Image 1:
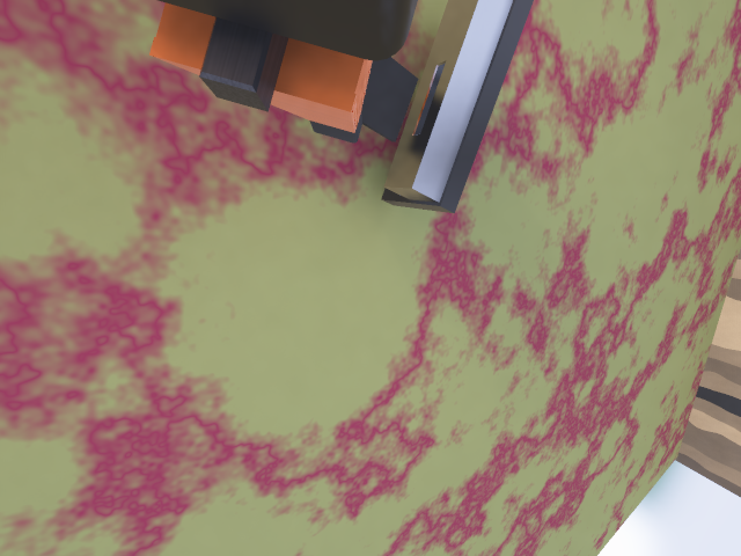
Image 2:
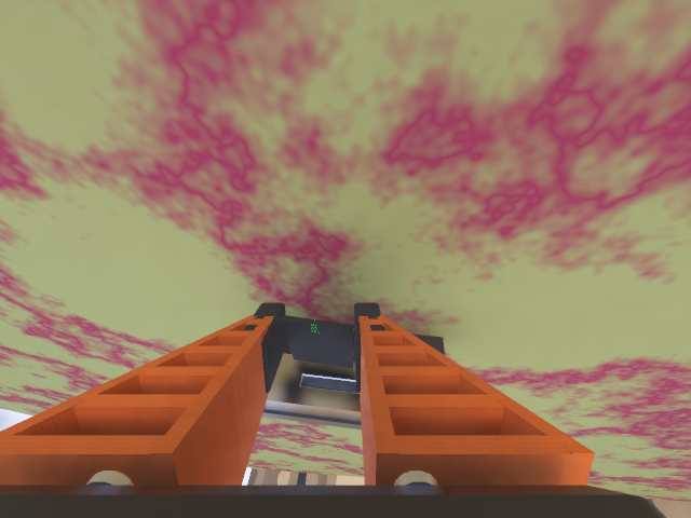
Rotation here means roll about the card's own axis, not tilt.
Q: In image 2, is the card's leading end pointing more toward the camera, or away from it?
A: Away

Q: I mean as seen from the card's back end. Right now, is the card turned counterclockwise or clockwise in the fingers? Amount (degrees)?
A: 9 degrees clockwise

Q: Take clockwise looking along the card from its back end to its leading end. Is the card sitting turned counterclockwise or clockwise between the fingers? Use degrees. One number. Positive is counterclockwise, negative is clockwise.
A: -9

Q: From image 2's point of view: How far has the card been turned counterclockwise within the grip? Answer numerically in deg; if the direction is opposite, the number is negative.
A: -9
